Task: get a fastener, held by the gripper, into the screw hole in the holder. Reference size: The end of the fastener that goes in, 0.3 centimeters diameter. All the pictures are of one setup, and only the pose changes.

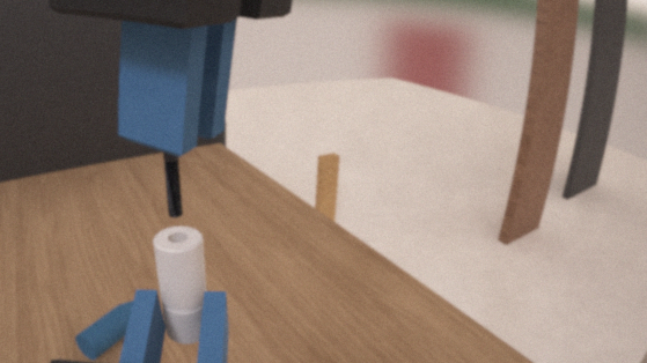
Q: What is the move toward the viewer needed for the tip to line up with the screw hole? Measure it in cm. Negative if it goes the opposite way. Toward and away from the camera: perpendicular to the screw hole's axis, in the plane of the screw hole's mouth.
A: 0.0
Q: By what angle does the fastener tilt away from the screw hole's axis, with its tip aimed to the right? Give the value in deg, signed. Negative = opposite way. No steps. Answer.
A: 0.0
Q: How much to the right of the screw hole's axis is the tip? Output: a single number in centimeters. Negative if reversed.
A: 0.0
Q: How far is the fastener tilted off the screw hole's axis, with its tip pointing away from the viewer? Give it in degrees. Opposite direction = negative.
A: 0.0
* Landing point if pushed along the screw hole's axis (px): [177, 237]
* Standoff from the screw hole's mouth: 0.5 cm

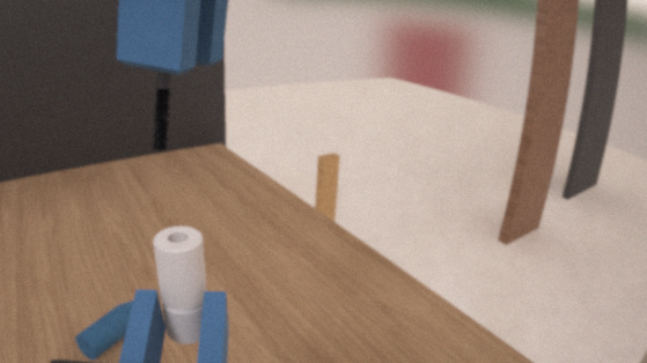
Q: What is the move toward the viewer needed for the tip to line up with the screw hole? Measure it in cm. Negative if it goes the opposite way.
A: 0.1
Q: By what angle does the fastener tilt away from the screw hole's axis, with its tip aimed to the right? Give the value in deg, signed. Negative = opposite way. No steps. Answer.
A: -7.4
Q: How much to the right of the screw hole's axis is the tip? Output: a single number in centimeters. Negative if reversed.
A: -0.2
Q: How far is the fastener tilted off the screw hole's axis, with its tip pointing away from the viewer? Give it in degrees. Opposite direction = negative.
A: -5.2
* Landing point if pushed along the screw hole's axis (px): [167, 234]
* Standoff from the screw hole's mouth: 1.9 cm

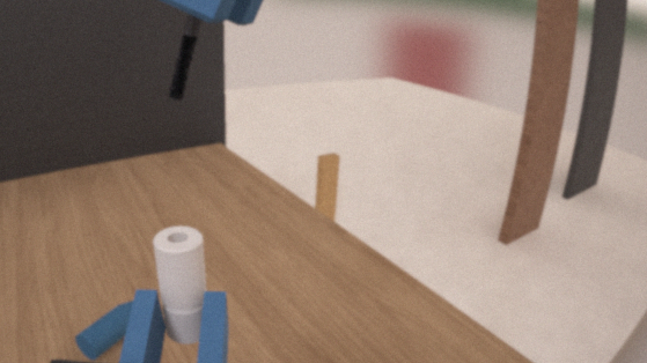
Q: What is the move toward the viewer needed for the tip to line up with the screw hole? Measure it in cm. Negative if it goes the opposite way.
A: 0.0
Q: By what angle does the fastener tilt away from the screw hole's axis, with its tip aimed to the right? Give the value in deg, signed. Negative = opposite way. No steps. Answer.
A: -15.3
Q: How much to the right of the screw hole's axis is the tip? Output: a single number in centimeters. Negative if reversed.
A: 0.1
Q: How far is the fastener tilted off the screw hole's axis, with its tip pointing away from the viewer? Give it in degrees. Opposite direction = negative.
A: 3.6
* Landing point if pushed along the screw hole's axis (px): [185, 238]
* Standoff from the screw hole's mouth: 2.9 cm

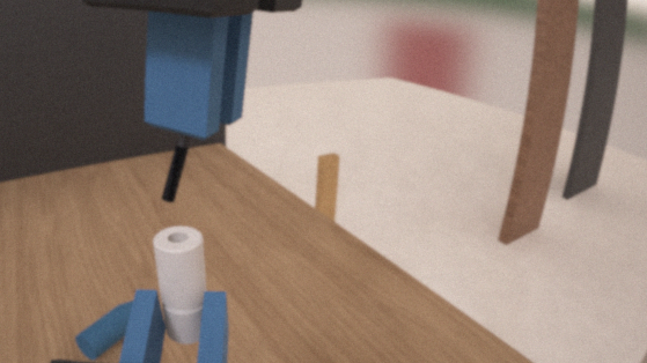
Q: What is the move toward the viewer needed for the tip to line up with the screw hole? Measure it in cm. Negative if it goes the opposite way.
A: 0.4
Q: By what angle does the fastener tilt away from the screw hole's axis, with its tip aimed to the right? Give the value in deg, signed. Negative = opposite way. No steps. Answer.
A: -18.9
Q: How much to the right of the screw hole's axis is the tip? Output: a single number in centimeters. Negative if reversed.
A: -0.1
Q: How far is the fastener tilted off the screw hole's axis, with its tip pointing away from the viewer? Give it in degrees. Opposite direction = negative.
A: -5.1
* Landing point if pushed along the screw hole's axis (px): [170, 229]
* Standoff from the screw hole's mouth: 0.7 cm

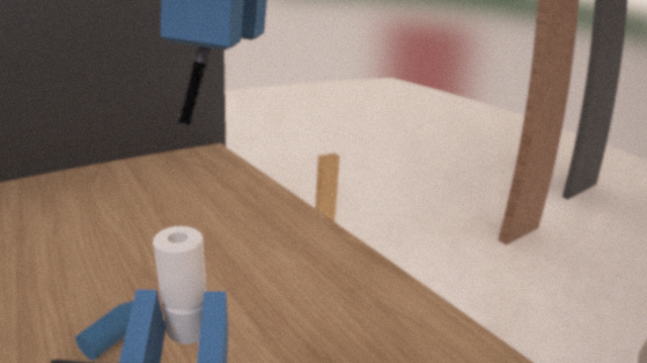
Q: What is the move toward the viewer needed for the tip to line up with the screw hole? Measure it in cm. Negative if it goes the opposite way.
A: 0.0
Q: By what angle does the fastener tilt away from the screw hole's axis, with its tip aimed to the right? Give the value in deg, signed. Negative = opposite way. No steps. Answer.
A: -17.7
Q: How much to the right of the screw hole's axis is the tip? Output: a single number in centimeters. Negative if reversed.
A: 0.3
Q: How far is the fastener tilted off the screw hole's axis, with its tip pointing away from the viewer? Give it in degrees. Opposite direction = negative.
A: -12.0
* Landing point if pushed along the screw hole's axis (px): [191, 235]
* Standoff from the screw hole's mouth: 2.4 cm

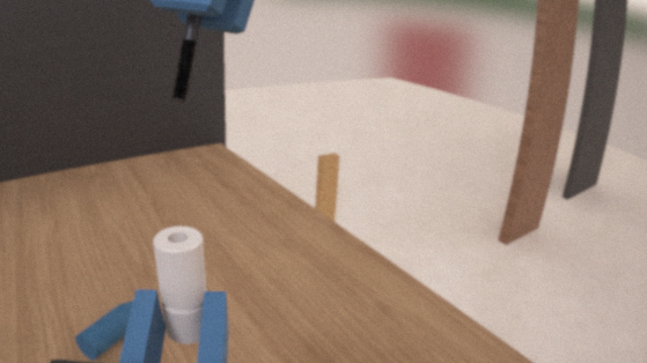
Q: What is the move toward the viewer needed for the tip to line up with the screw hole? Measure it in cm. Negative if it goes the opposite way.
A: 0.3
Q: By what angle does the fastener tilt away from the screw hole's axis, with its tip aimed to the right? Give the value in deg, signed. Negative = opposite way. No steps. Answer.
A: -12.7
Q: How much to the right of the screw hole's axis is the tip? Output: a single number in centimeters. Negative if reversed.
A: 0.2
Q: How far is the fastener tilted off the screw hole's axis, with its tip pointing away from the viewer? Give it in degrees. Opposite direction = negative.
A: -19.9
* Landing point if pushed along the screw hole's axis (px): [187, 228]
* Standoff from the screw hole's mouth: 2.8 cm

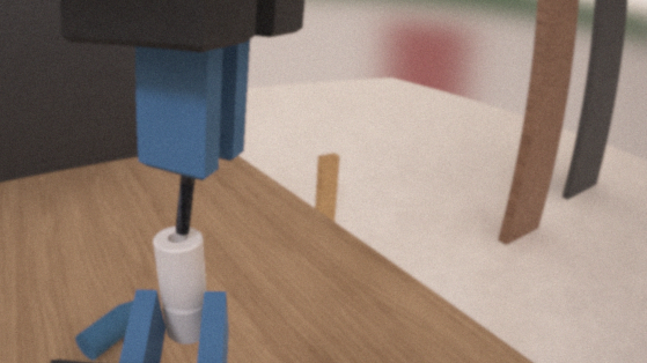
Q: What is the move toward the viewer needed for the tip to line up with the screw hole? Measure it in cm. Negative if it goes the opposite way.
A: -0.1
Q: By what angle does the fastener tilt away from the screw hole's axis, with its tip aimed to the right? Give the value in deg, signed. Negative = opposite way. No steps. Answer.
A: -8.7
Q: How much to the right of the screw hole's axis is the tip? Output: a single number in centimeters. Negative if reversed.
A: 0.1
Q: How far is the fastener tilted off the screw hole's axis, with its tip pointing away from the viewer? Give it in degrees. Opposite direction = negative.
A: 6.5
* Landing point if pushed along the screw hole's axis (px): [182, 238]
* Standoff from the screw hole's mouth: 0.2 cm

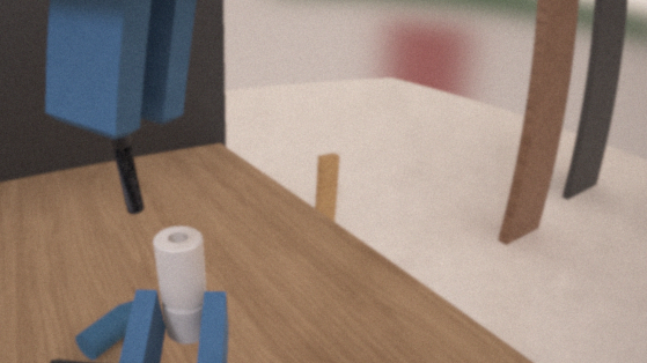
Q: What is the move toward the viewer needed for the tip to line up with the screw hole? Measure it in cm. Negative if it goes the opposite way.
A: -1.4
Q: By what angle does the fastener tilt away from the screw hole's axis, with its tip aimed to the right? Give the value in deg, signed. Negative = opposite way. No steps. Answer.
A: 4.4
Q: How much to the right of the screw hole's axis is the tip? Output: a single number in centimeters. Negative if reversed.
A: -0.7
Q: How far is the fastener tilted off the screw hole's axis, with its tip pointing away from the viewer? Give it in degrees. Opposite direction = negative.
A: 7.3
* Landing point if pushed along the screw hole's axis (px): [146, 280]
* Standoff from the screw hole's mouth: 1.4 cm
